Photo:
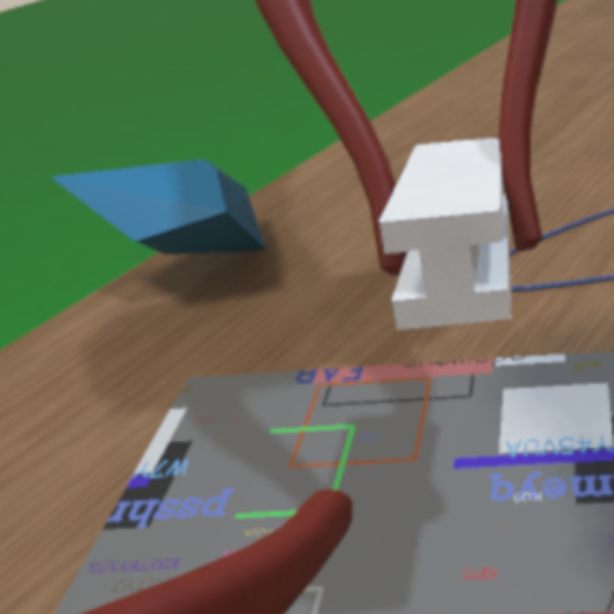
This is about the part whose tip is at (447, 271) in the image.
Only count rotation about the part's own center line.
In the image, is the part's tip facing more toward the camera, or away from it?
toward
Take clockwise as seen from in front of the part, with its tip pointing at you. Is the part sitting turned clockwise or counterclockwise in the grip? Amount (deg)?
clockwise, 5 deg
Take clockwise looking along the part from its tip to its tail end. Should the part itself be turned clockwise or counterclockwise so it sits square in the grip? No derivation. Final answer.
counterclockwise
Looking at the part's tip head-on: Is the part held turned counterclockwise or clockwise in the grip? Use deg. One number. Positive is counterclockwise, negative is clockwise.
-5
